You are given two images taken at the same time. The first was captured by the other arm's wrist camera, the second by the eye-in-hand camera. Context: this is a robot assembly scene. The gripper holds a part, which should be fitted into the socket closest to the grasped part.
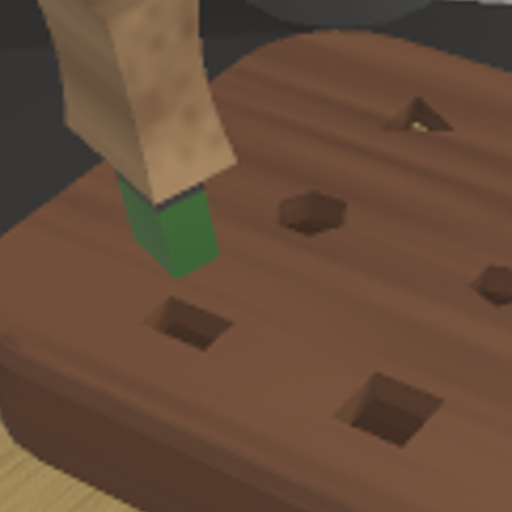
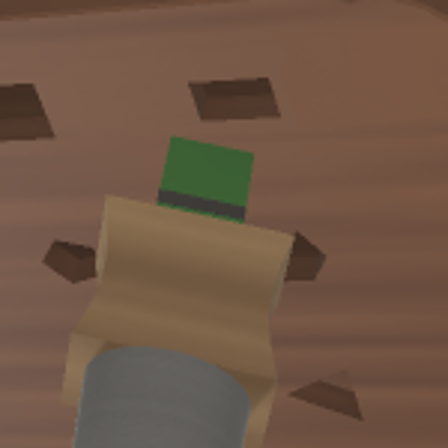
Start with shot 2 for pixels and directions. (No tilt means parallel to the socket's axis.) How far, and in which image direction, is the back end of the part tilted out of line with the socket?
2° to the right

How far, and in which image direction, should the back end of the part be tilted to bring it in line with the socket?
2° to the left

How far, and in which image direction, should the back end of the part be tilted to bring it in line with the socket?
2° to the left

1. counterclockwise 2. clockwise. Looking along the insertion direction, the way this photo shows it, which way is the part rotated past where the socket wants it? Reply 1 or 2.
2

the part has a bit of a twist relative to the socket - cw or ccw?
cw

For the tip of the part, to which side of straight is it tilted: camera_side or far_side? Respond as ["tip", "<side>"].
["tip", "far_side"]

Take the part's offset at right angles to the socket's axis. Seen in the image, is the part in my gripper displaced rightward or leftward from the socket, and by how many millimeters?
Leftward, 1.2 mm

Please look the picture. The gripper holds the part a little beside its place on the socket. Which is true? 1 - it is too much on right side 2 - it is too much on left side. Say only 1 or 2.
2
